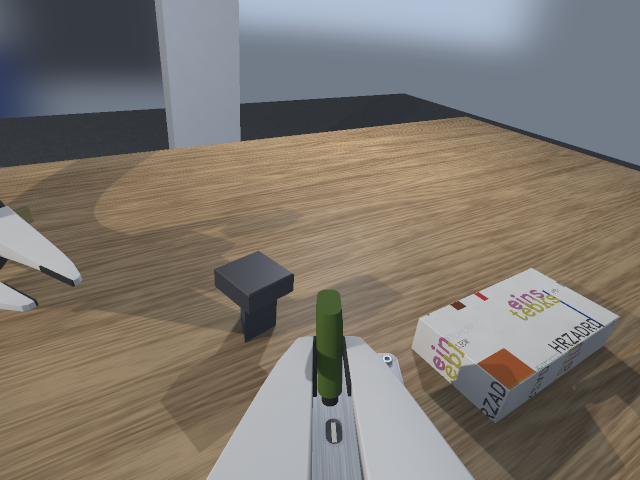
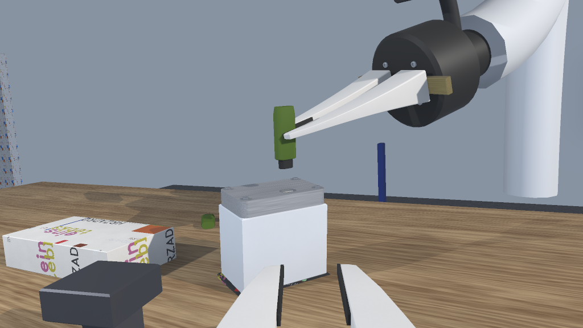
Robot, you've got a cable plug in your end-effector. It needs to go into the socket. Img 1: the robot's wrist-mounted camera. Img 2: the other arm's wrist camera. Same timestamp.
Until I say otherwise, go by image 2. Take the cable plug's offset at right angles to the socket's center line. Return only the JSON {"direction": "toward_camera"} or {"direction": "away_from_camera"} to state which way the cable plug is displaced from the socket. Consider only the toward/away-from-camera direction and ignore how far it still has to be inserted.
{"direction": "toward_camera"}

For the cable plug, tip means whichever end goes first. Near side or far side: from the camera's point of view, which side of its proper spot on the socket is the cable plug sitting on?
Near side

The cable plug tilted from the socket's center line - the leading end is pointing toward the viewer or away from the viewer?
away
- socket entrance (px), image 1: (333, 430)
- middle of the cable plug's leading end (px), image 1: (329, 395)
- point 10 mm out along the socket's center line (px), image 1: (334, 415)
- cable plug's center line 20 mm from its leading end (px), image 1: (329, 358)
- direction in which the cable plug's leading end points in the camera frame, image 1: [0.03, 0.88, 0.47]
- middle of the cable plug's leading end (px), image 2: (285, 167)
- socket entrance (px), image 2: (287, 190)
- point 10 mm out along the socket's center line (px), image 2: (287, 178)
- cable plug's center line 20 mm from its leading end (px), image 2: (285, 142)
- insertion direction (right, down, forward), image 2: [0.01, 0.98, 0.20]
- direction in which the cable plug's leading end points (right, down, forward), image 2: [0.03, 0.97, 0.23]
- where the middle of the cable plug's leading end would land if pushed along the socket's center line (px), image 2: (286, 191)
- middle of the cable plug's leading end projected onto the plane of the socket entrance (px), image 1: (329, 425)

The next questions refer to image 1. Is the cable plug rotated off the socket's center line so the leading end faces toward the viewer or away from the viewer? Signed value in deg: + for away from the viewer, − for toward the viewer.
-2
